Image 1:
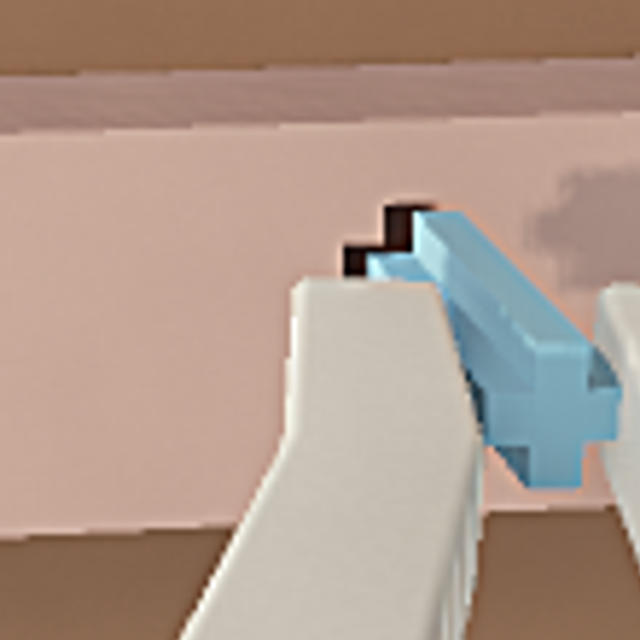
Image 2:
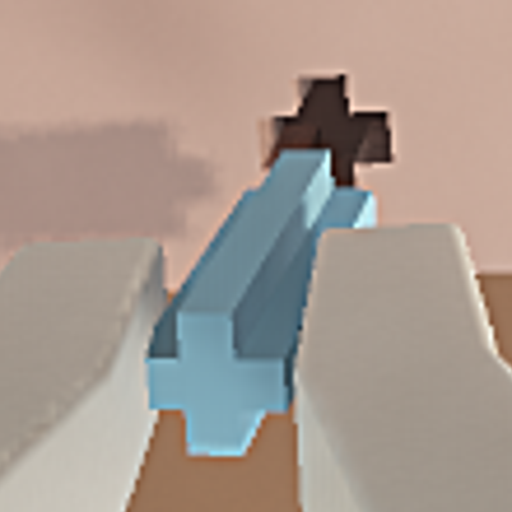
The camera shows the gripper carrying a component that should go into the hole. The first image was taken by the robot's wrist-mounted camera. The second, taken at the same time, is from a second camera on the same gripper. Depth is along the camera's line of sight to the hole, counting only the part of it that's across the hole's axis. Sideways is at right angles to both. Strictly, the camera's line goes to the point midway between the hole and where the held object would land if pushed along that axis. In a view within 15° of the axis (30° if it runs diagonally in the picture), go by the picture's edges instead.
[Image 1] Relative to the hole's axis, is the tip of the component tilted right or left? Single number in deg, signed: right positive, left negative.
-6
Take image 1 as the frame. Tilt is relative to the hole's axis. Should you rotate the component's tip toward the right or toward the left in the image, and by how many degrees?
Toward the right, 6°
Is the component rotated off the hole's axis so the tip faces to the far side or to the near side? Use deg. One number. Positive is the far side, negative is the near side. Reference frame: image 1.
0
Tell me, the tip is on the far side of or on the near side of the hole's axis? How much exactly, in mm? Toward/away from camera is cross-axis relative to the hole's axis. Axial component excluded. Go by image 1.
2.4 mm to the near side
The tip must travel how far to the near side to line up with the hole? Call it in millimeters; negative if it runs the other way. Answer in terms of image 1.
-2.4
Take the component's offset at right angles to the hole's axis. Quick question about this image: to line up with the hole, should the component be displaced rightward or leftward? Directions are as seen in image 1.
It should be displaced leftward.
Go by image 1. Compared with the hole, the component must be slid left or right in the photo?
Left
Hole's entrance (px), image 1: (410, 268)
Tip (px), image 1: (434, 275)
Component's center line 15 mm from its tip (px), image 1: (498, 348)
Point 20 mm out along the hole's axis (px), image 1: (465, 379)
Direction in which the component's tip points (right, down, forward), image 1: [-0.21, -0.24, 0.95]
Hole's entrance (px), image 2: (324, 140)
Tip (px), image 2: (311, 210)
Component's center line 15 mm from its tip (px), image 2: (259, 299)
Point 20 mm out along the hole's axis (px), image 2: (283, 231)
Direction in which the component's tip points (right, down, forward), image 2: [0.10, -0.26, 0.96]
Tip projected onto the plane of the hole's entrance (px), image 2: (326, 174)
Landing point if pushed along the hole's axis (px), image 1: (412, 233)
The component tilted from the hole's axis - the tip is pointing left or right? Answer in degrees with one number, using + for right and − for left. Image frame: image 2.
+3
